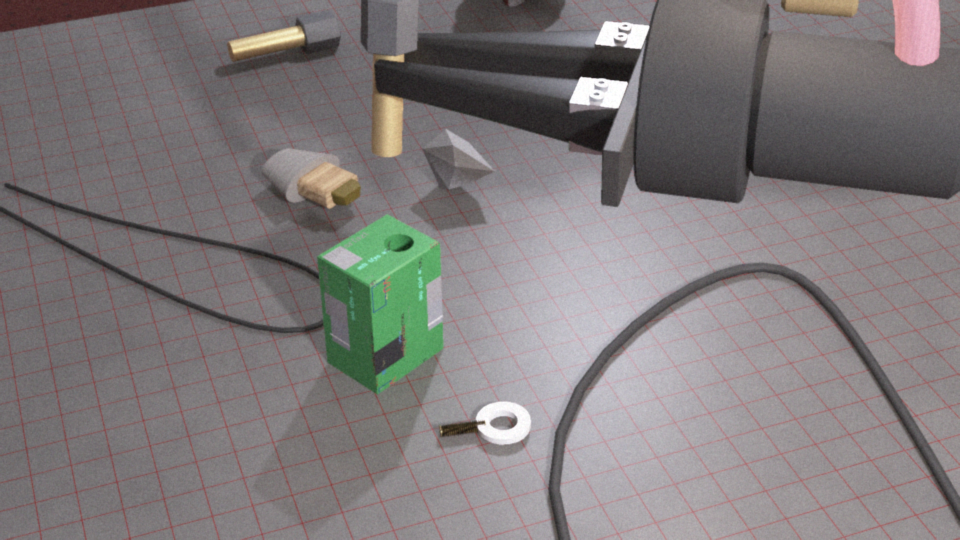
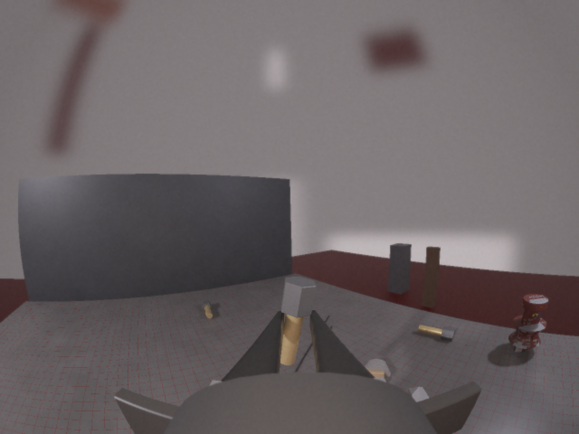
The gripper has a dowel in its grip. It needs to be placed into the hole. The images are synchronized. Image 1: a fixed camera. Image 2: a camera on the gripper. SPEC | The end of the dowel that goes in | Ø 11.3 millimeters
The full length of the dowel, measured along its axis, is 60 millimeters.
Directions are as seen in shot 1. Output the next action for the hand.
Tilt the dowel's top 4 deg left and 9 deg toward the camera, pivoting on its tip. Move the dowel 0.3 cm right and 0.1 cm toward the camera. Then push it straight in.
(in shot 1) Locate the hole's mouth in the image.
(398, 242)
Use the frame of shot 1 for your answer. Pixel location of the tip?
(386, 150)
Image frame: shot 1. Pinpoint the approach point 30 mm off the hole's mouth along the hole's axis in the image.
(395, 178)
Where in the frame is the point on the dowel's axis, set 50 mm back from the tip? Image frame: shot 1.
(389, 21)
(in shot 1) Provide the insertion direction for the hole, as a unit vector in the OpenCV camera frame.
[0.01, 0.80, 0.60]
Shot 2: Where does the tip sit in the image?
(286, 360)
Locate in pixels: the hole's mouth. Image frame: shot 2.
(287, 401)
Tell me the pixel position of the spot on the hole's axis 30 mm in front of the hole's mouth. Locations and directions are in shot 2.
(286, 375)
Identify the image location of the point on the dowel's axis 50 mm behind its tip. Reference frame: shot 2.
(297, 297)
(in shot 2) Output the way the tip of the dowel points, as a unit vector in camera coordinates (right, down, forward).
[-0.14, 0.99, 0.04]
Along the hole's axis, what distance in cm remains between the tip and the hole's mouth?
4.2 cm
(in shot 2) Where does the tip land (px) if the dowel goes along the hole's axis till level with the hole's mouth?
(288, 399)
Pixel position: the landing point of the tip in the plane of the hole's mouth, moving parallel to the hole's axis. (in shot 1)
(391, 241)
